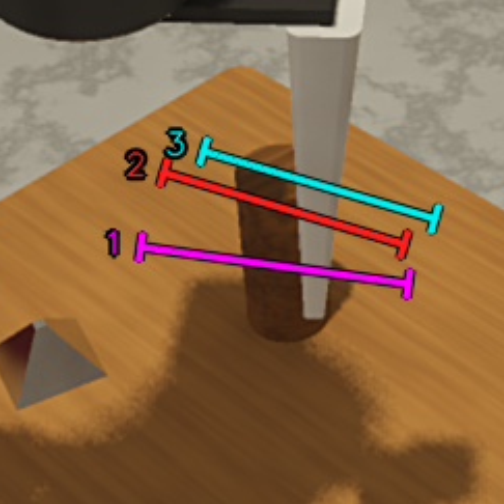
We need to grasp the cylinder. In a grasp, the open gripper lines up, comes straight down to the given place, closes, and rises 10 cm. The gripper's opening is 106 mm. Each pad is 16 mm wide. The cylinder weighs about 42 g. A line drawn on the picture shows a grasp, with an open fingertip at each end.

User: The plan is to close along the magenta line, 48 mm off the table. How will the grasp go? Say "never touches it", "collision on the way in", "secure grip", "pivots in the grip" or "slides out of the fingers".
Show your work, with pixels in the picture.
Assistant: Open fingertips: [140, 246] and [408, 283]
Way in: clear.
The fingers overlap it by 27 mm from their tips.
They meet a corner or a slope.
That's too steep for friction to hold.
Answer: slides out of the fingers
